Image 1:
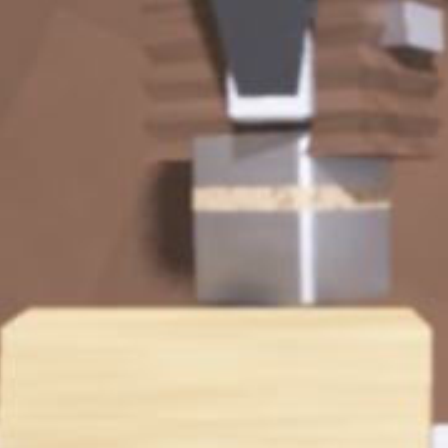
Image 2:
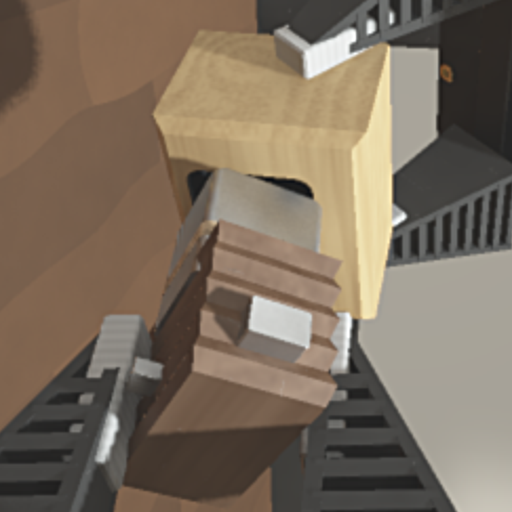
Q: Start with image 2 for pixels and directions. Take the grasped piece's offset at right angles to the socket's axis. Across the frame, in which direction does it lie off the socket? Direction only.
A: left
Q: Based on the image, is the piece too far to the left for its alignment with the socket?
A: Yes
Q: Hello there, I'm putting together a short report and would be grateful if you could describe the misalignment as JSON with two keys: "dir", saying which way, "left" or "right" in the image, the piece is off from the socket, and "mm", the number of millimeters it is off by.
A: {"dir": "left", "mm": 1}
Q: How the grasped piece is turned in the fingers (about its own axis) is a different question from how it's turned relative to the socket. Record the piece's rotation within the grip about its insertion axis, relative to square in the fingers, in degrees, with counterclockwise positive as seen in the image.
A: -30°
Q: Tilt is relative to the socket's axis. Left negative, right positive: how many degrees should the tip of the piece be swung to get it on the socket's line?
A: 8°
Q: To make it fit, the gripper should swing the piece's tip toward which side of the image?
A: Right
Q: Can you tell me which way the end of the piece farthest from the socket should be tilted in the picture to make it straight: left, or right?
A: Left
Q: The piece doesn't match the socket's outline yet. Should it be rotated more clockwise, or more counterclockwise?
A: It should be rotated more counterclockwise.
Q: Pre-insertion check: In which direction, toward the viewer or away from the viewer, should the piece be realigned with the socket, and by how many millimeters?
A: Away from the viewer, 2 mm
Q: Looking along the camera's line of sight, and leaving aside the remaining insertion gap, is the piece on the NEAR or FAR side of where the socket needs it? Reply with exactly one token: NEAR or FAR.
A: NEAR
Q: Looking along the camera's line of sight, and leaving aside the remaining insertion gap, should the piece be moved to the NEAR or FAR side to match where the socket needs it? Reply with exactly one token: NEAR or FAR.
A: FAR
